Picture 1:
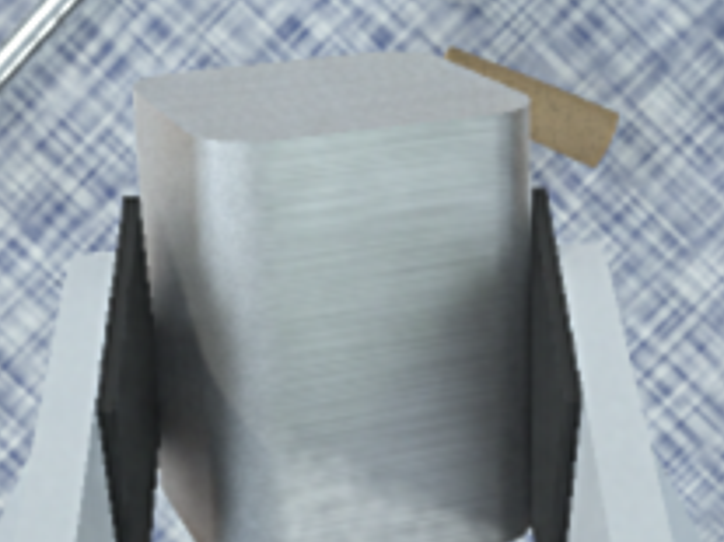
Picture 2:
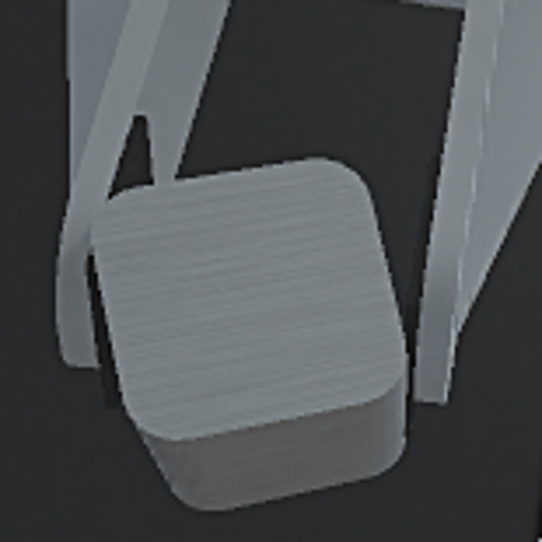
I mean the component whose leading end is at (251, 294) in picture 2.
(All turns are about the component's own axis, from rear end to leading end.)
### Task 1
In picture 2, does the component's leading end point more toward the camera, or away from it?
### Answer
Toward
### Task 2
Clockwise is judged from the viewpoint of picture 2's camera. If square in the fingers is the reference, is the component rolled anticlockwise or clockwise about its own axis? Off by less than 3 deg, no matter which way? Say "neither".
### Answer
Anticlockwise
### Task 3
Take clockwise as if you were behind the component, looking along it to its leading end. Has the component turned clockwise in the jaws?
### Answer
Yes
